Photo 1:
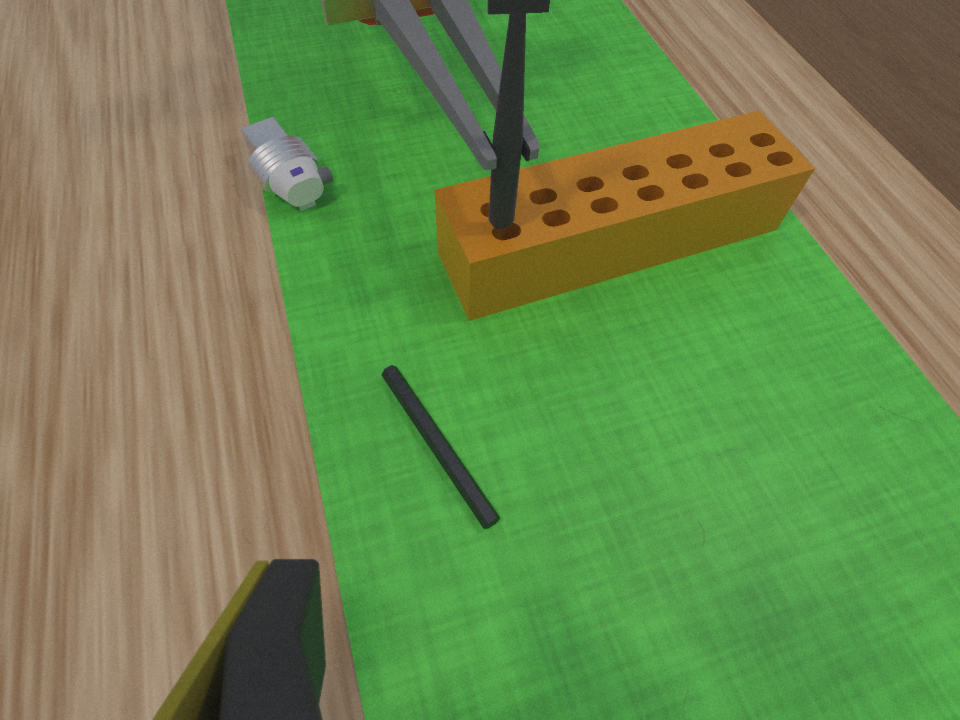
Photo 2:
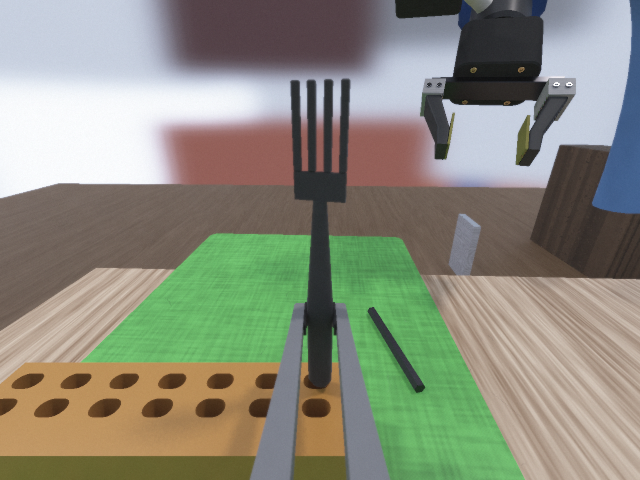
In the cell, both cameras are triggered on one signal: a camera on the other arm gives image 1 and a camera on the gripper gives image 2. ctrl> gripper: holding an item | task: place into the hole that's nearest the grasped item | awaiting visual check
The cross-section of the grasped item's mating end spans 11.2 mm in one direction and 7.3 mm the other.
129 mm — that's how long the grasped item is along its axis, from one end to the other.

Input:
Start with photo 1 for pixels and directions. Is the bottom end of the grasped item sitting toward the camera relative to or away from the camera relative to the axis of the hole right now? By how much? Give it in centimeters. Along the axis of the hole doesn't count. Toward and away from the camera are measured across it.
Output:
Away, 0.18 cm
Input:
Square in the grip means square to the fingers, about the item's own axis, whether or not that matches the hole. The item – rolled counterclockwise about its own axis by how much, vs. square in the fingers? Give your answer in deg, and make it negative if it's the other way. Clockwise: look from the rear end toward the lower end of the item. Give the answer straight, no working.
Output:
-14
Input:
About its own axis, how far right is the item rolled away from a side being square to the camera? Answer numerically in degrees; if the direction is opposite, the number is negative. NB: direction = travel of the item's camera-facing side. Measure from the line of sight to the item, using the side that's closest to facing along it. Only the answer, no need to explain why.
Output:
11
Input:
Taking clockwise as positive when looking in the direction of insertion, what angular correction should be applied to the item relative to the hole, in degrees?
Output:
-14°
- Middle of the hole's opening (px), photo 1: (506, 231)
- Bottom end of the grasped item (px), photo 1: (500, 225)
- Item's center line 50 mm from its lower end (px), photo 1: (508, 126)
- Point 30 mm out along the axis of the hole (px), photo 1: (511, 177)
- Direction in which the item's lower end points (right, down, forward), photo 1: [-0.03, 0.52, 0.85]
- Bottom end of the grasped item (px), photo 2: (319, 383)
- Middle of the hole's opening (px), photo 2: (316, 380)
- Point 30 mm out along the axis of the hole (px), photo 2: (316, 332)
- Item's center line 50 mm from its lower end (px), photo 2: (319, 296)
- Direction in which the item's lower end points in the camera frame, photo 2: [0.00, 0.92, 0.40]
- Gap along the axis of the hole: 0.16 cm
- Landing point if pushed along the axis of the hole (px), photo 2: (319, 385)
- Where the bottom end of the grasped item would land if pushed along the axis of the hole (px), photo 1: (500, 227)
